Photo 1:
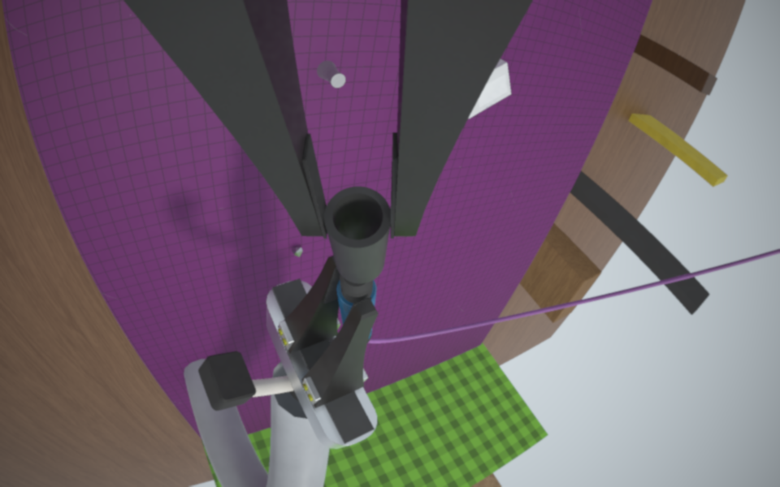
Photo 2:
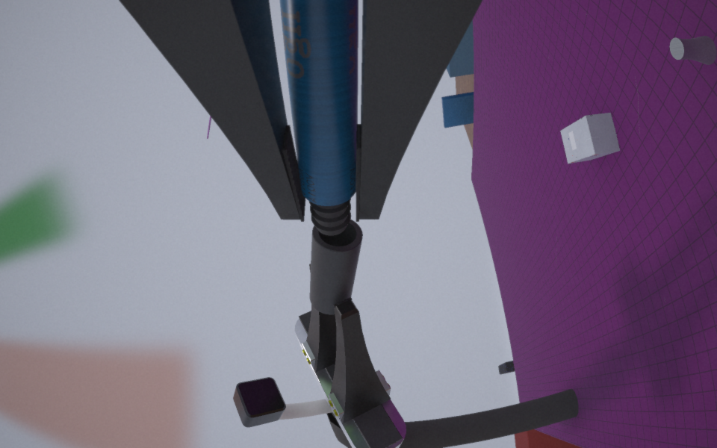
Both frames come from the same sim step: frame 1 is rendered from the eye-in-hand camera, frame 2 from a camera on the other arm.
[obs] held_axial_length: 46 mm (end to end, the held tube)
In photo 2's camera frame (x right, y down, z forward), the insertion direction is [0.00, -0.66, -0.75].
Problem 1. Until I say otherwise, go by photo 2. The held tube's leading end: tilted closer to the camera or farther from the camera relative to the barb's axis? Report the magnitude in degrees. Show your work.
Leading end at (337, 232)
30 mm back along its center line: (332, 277)
If it were straight, that would be at (339, 273)
The difference has a component of 3.6 px closer to the camera
At about 1.77 px/mm, that's 3.6 / 1.77 = 2.0 mm
Its tail end leans asin(2.0 / 30) = 4° that way, so its leading end points farther from the camera
So: 4 degrees farther
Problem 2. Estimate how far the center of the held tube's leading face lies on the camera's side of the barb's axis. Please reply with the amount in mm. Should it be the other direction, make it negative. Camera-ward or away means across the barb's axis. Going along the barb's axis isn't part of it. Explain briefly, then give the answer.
Photo 2: leading end at (337, 232), barb at (331, 223)
Photo 1: leading end at (360, 259), barb at (356, 273)
Let g be the gap along the axis, d the offset away from photo 2's camera, and s the offset to the right in photo 2
s ≈ 2.2 mm
In photo 2 it looks 3.6 mm out along the axis: 0.67 g - 0.74 d + 0.01 s = 3.6
In photo 1 it looks 1.7 mm across the axis (right is positive): 0.94 d - 0.35 s = 1.7
Solving: g = 8.2 mm, d = 2.6 mm
So: -2.6
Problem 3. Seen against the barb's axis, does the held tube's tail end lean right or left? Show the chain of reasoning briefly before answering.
Leading end at (337, 232)
30 mm back along its center line: (332, 277)
If it were straight, that would be at (339, 273)
The difference has a component of 7.6 px left
At about 2.13 px/mm, that's 7.6 / 2.13 = 3.6 mm
Its tail end leans asin(3.6 / 30) = 7° that way, so its leading end points right
So: Left
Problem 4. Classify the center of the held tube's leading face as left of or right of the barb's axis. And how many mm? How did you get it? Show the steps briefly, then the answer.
Leading end at (337, 232), barb at (331, 223)
Gap along the axis ≈ 8.3 mm
Pushed straight on, it lands at (336, 218)
Its miss has a component of 5.7 px right
Scale that way ≈ 2.6 px/mm
Offset = 5.7 / 2.6 = 2.2 mm
So: 2.2 mm right
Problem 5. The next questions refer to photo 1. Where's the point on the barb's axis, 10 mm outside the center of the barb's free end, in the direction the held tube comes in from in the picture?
(356, 264)
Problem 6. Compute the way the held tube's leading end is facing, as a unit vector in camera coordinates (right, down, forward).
[-0.04, 0.32, 0.95]
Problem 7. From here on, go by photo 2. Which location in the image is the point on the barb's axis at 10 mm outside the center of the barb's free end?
(332, 240)
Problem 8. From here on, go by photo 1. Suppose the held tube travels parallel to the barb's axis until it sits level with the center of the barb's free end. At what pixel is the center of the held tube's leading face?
(360, 267)
